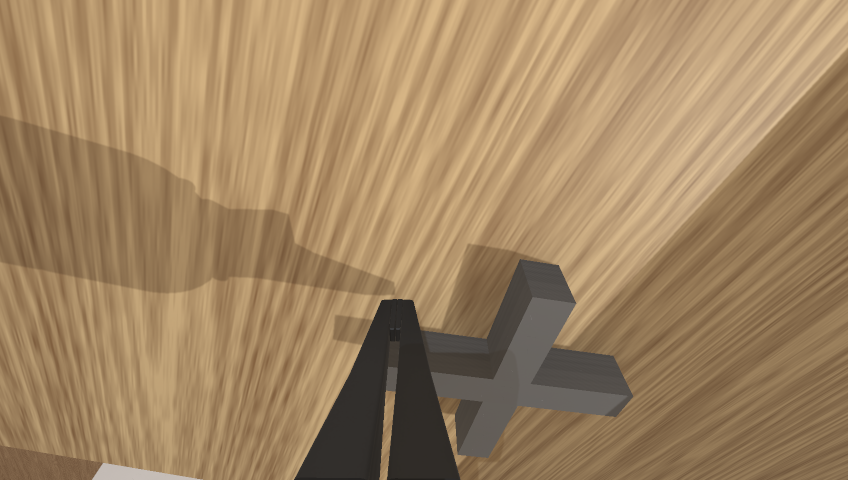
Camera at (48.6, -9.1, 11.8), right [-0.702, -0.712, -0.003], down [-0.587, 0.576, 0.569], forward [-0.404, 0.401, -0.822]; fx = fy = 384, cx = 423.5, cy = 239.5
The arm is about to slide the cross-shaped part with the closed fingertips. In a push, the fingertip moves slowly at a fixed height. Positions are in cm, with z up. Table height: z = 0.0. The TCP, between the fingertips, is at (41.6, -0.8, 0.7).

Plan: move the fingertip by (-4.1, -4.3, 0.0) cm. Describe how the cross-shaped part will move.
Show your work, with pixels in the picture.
The push goes from (397, 304) to (547, 303).
In the picture, it goes mostly right.
The center of mass is at (501, 371). Projected to the push's height, it's at (500, 364).
The push's line passes above the center of mass.
Pushing right, above the center of mass, turns it clockwise.
Answer: It slides, and turns clockwise by about 20° (seen from above).

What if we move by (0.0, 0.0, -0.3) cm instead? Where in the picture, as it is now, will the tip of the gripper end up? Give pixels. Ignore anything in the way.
(398, 300)
